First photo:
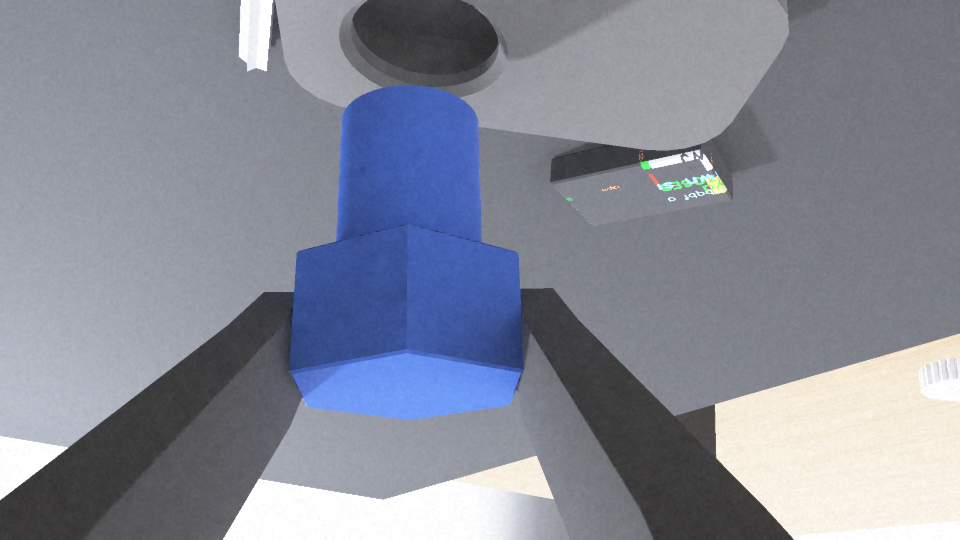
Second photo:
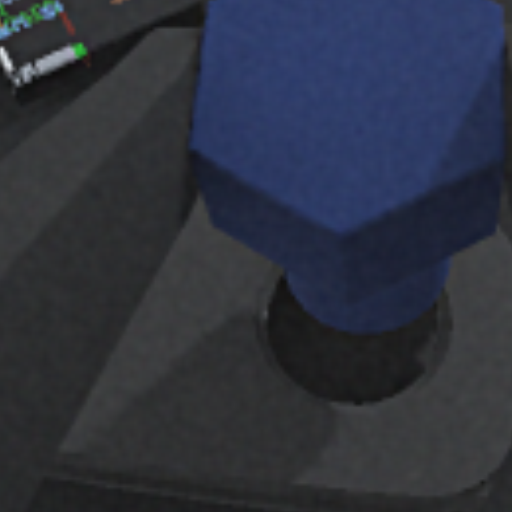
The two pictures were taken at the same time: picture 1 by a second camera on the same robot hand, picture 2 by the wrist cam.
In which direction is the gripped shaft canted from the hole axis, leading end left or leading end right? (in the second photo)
Right
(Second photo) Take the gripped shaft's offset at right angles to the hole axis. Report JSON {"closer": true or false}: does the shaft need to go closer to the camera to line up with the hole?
{"closer": true}
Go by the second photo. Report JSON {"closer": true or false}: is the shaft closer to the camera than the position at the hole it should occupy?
{"closer": false}
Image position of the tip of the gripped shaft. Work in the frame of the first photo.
x=410, y=125
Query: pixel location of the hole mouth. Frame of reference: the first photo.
x=423, y=49
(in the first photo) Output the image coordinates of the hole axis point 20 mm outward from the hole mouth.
x=411, y=130
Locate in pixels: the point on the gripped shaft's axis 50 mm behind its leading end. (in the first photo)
x=408, y=358
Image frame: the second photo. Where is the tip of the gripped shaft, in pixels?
x=366, y=255
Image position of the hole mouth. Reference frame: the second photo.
x=353, y=318
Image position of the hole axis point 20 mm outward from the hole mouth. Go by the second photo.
x=361, y=275
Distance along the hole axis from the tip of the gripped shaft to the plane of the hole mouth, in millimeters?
15 mm
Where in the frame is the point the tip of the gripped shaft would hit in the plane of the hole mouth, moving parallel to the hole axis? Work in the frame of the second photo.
x=360, y=288
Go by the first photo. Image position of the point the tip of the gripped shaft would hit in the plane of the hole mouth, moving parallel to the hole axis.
x=419, y=66
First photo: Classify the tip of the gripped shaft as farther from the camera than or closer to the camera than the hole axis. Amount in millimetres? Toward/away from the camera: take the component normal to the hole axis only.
Farther, 6 mm
